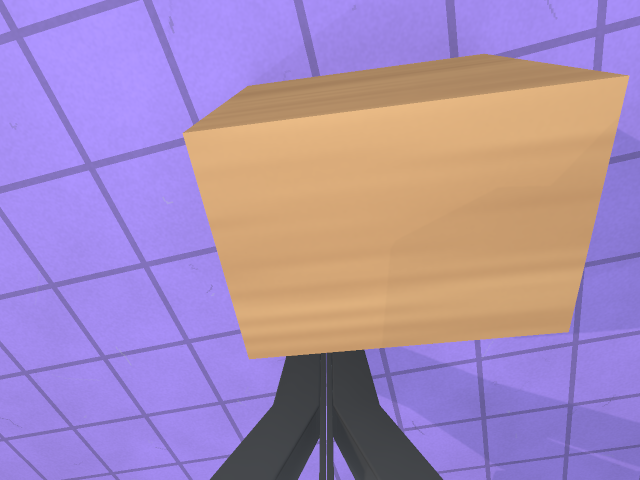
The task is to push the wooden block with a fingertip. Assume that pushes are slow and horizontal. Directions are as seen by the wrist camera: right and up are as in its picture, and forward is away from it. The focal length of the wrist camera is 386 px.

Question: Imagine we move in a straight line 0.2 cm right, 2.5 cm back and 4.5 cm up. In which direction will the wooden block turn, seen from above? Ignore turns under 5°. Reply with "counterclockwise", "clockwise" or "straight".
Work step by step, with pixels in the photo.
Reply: The push goes from [326, 362] to [337, 171].
In the photo, it goes mostly up.
The center of mass is at [380, 187]. Projected to the push's height, it's at [372, 163].
The push's line passes left of the center of mass.
Pushing up, left of the center of mass, turns it clockwise.
Answer: clockwise
